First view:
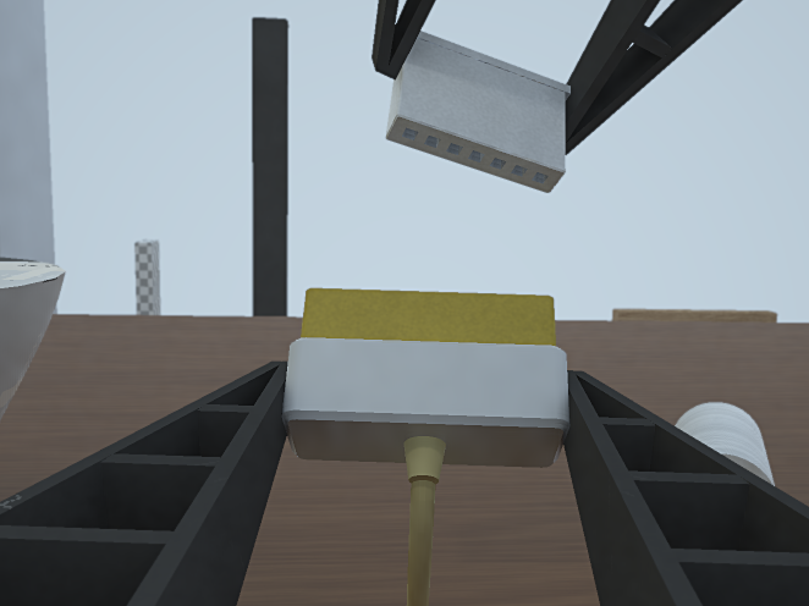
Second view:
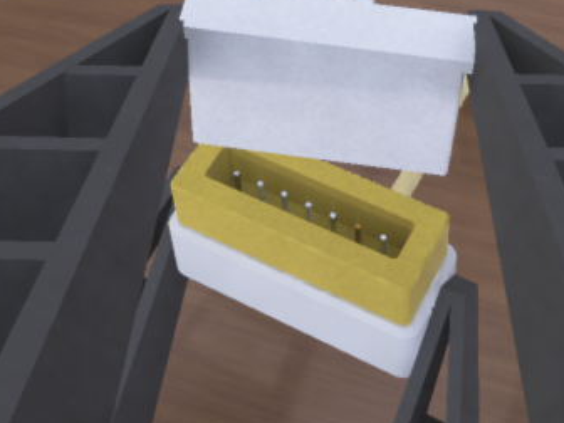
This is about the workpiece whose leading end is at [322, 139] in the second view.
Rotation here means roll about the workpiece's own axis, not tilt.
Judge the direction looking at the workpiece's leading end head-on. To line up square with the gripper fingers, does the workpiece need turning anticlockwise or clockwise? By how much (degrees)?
clockwise, 7 degrees
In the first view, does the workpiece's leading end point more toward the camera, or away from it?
toward
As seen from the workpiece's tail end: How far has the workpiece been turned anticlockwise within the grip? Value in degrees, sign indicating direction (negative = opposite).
-7
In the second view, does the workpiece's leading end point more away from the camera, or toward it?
away
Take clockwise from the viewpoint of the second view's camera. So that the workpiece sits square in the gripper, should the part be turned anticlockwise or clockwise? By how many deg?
anticlockwise, 7 degrees
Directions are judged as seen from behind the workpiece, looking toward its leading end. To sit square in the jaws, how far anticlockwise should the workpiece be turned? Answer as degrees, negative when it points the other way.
7
